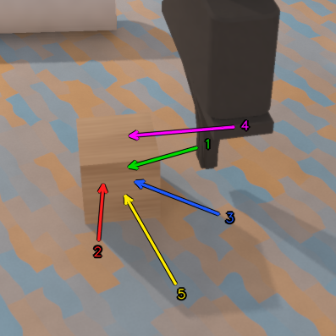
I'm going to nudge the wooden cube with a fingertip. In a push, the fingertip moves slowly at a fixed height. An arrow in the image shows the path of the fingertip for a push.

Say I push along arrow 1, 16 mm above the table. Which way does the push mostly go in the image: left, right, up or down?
left

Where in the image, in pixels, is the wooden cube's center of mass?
(118, 167)

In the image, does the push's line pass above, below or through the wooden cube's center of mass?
Through it

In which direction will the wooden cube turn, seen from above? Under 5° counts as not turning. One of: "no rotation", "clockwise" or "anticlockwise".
no rotation
